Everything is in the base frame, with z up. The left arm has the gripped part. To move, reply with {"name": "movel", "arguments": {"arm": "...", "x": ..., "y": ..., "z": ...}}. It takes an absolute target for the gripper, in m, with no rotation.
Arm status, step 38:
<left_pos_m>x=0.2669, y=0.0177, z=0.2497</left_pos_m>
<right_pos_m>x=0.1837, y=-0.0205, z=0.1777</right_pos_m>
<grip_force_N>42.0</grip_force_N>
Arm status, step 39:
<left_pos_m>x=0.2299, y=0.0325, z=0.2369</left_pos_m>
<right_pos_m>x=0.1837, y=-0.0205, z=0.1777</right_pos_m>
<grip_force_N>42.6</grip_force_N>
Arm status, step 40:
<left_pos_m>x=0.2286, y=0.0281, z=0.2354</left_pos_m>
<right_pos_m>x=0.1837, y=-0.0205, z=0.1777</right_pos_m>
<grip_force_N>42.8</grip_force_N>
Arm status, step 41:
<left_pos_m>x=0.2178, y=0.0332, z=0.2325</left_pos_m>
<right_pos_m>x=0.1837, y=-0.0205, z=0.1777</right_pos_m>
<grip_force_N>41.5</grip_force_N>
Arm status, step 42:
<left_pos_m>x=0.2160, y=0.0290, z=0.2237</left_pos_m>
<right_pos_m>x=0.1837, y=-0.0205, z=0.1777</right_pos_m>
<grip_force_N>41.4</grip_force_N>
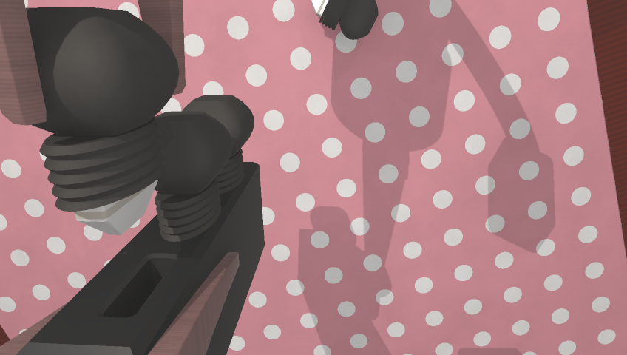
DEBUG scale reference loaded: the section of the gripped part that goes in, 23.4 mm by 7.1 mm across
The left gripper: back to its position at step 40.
{"name": "movel", "arguments": {"arm": "left", "x": 0.2286, "y": 0.0281, "z": 0.2354}}
